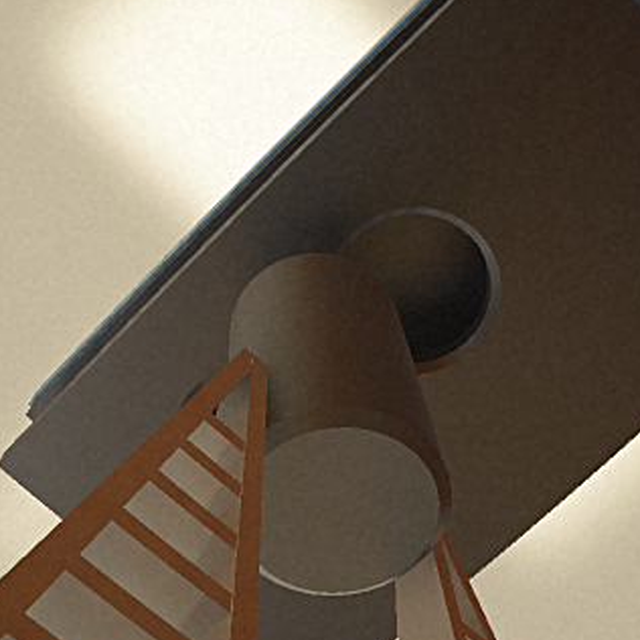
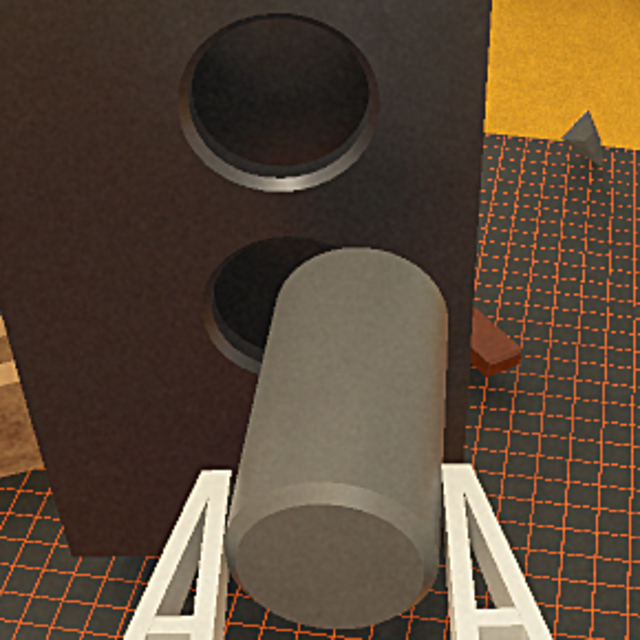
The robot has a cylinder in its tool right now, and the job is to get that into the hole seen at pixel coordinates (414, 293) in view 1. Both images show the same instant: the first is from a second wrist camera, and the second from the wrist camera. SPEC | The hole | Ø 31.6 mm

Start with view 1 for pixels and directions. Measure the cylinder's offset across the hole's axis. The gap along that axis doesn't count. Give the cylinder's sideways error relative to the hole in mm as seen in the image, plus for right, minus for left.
-19.5 mm
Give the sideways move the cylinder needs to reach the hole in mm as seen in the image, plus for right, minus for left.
+19.5 mm
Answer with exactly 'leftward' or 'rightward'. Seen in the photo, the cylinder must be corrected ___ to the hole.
rightward
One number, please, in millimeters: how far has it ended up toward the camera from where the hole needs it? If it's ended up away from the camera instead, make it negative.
+3.1 mm
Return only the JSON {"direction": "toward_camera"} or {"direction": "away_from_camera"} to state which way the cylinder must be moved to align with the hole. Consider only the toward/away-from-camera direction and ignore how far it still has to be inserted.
{"direction": "away_from_camera"}
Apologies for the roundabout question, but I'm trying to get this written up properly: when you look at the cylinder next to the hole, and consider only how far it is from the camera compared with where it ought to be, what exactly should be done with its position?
Move it farther from the camera
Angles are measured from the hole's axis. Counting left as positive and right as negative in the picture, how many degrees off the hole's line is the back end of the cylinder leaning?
-2.3°
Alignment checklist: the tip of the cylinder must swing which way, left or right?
right
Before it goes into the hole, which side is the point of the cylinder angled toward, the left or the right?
It's angled toward the left.
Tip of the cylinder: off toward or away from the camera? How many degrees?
Toward, 4.2°
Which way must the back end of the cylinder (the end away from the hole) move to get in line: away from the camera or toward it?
Toward it
